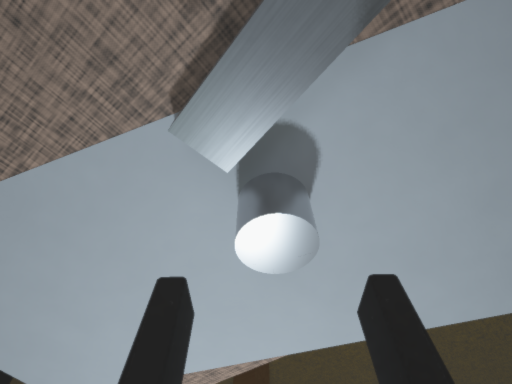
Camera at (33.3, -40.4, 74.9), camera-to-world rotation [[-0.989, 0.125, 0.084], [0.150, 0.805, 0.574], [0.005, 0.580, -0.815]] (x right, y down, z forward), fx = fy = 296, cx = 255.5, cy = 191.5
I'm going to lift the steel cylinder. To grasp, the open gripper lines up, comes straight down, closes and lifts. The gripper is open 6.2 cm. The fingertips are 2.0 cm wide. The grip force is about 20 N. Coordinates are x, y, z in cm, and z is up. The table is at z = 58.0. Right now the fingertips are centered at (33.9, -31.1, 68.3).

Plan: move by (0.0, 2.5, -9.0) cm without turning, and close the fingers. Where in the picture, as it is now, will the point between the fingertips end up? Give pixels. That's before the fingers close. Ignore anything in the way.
(272, 200)

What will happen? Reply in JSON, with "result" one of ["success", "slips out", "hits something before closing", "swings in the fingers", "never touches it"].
{"result": "success"}

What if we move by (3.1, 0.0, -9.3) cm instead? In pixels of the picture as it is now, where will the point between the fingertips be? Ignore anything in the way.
(218, 172)

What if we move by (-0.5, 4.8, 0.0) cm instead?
(299, 358)

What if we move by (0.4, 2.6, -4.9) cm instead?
(268, 247)

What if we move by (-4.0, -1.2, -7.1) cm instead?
(341, 157)
